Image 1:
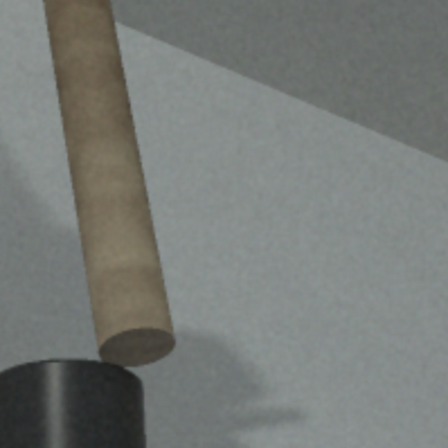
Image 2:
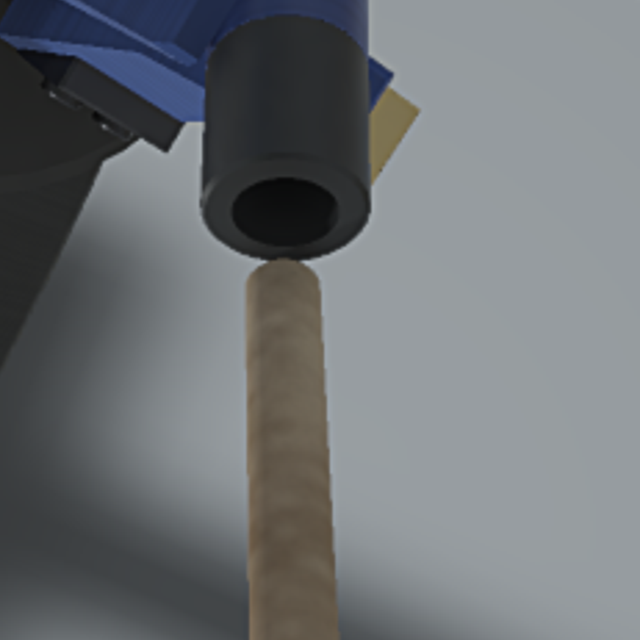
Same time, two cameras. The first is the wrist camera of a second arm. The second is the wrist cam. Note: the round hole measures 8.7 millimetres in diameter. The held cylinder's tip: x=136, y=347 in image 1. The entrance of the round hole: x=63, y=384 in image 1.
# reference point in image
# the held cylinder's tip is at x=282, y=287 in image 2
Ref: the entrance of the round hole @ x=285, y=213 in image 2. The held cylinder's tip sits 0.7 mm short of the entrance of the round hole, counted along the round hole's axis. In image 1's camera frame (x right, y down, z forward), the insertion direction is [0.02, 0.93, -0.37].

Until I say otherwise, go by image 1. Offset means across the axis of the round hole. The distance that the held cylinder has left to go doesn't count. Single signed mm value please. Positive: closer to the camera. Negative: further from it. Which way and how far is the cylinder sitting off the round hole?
6.4
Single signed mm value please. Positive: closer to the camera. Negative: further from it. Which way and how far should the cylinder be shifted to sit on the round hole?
-6.4
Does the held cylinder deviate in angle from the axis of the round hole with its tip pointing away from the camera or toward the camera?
toward
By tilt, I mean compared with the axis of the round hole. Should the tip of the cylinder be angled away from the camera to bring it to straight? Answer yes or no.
yes
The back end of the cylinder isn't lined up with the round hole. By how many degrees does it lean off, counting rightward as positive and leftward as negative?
-6°
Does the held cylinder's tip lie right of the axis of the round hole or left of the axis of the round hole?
right
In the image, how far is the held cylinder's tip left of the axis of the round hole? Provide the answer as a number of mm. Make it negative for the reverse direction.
-6.3
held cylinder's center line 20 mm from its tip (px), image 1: x=103, y=155
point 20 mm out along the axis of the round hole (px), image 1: x=58, y=179
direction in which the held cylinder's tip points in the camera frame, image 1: [0.11, 0.86, -0.50]
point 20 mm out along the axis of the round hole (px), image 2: x=282, y=426
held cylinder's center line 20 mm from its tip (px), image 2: x=288, y=467
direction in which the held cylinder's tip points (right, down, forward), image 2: [-0.01, -0.79, 0.61]
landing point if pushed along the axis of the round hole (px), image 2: x=282, y=280
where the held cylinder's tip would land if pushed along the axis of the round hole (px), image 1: x=137, y=356
